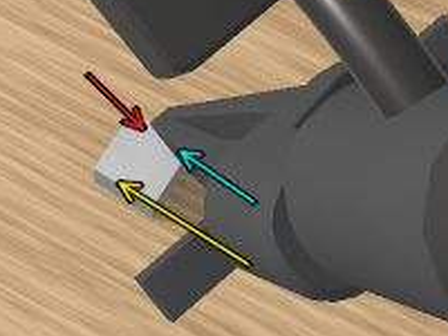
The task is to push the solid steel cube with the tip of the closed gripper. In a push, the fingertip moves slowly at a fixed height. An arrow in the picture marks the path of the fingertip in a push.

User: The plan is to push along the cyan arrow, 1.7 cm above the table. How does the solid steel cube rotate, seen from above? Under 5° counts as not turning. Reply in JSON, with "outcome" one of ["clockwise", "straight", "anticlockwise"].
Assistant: {"outcome": "anticlockwise"}
